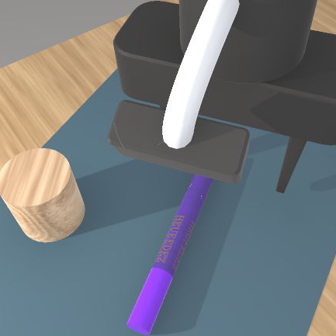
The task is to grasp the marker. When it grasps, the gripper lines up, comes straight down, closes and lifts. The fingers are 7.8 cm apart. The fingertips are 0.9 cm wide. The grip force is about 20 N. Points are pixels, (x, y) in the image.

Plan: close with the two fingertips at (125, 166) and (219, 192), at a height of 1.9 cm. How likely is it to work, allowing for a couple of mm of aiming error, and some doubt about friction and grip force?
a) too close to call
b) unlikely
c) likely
b
